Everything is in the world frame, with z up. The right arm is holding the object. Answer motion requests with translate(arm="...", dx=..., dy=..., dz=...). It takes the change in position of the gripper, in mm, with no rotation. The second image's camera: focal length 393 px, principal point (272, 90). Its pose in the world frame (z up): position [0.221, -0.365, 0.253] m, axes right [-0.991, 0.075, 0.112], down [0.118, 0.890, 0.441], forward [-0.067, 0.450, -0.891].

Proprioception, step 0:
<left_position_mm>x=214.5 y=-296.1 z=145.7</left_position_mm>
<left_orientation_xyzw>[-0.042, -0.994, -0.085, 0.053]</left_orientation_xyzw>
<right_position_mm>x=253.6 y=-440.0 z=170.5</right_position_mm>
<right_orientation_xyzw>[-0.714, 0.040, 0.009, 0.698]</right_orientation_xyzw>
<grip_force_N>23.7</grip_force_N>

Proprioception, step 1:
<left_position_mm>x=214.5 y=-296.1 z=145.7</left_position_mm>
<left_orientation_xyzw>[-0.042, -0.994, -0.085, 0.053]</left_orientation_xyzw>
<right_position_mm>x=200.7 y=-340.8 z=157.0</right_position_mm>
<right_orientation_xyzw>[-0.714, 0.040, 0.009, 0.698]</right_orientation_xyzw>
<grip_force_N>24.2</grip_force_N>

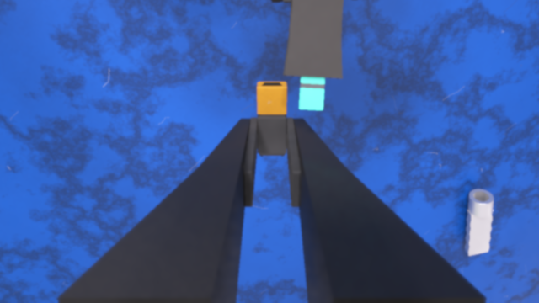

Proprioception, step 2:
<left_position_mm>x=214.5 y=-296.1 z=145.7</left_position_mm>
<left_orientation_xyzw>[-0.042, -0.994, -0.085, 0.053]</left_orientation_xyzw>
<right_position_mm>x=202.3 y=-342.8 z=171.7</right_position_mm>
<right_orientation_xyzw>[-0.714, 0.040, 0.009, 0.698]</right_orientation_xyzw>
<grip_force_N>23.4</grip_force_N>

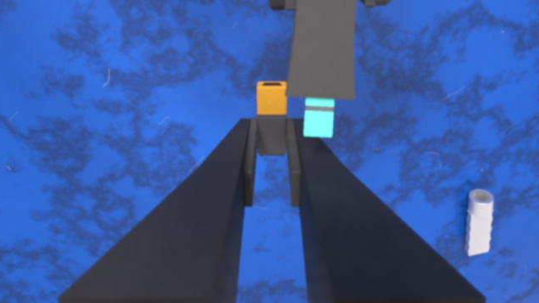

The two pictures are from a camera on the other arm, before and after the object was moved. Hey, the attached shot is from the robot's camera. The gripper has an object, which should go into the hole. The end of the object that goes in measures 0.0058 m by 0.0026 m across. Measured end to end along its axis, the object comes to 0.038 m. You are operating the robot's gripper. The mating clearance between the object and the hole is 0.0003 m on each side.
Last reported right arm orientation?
[-0.714, 0.040, 0.009, 0.698]
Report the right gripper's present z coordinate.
171.7 mm
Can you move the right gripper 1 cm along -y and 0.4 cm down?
translate(arm="right", dx=0.0, dy=-10.0, dz=-4.0)
